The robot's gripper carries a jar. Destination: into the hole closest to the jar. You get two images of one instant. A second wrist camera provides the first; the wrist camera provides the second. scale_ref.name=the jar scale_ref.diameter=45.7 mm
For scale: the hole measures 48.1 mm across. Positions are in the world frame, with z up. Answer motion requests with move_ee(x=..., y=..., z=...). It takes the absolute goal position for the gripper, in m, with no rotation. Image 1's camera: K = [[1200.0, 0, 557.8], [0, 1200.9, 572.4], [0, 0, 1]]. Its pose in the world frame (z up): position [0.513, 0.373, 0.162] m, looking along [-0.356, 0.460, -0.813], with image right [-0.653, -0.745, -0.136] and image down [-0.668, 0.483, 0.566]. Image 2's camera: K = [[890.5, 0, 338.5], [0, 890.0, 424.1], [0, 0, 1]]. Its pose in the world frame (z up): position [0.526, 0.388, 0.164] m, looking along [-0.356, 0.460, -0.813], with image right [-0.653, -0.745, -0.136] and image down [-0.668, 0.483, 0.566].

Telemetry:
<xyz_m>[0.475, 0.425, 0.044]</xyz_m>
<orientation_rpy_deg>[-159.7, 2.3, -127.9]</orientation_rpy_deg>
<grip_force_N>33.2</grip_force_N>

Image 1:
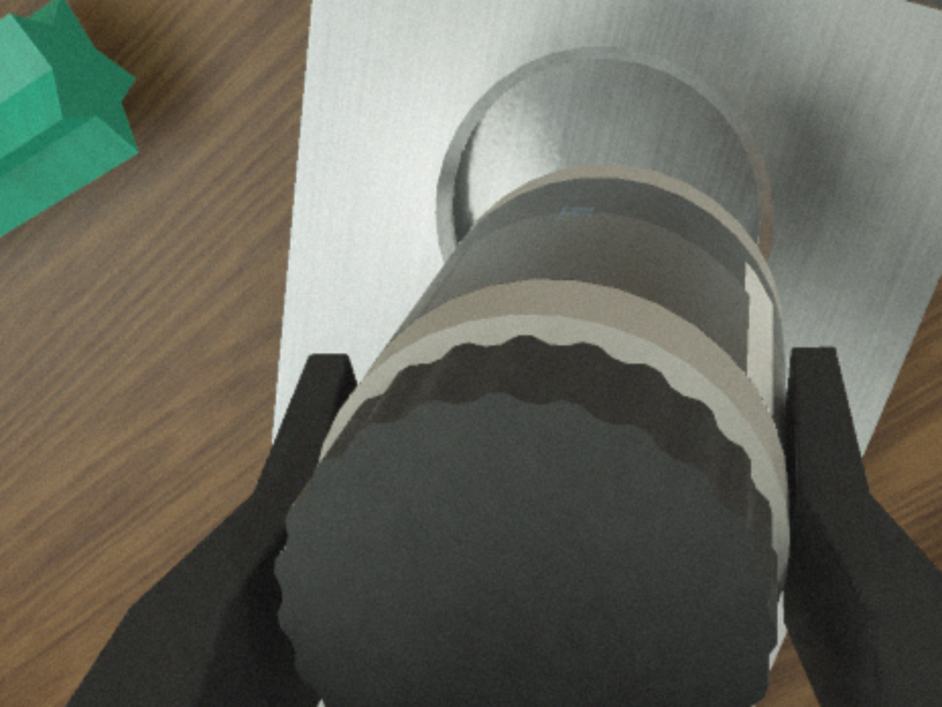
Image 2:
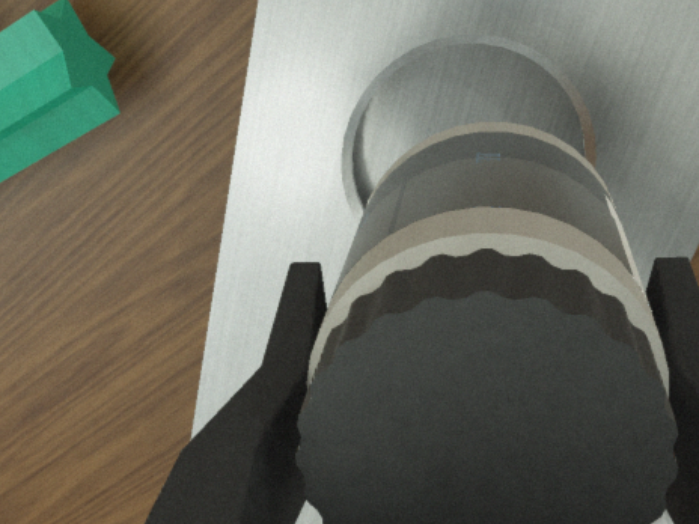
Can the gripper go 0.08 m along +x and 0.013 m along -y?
move_ee(x=0.555, y=0.412, z=0.044)
